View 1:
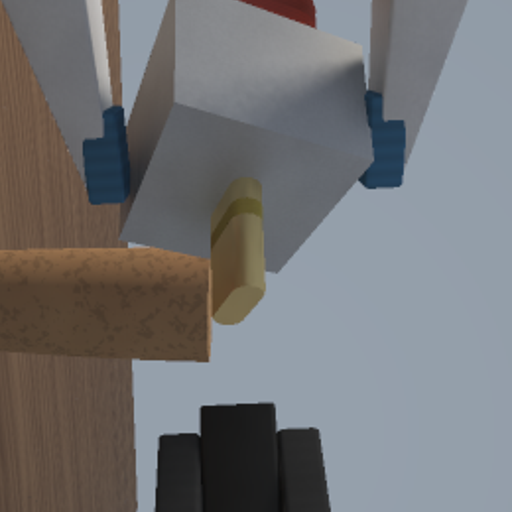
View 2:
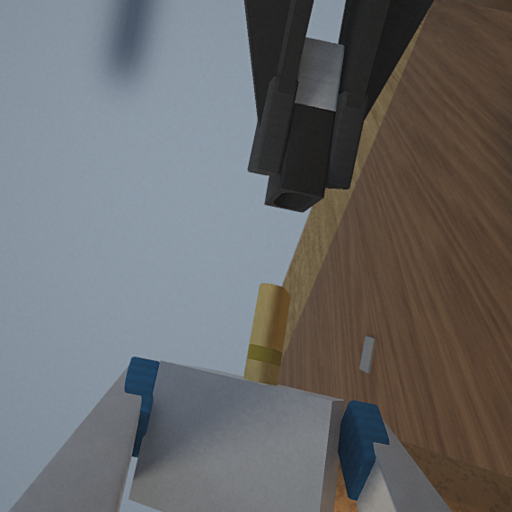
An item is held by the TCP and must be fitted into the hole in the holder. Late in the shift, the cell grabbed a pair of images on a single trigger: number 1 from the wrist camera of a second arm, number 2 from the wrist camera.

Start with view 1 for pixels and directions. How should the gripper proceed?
Swing the item's back end 5.0 deg away from the viewer, pivoting on its tip. Twist it 23.8 deg clockwise, as seen from its back end. Move the item 0.9 mm to the left and 1.6 mm away from the viewer. Then guide it straight in.
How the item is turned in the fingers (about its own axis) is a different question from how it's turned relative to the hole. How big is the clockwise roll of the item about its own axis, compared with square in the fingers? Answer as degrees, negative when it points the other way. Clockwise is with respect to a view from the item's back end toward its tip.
-23.8
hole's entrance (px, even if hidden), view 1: [238, 431]
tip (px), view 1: [237, 306]
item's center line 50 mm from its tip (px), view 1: [232, 93]
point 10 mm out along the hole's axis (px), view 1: [236, 379]
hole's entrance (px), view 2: [291, 201]
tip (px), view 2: [275, 289]
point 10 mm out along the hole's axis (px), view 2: [286, 236]
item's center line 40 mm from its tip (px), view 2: [248, 461]
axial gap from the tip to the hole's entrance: 24.3 mm
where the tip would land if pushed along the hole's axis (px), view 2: [290, 199]
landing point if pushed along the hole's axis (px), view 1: [243, 427]
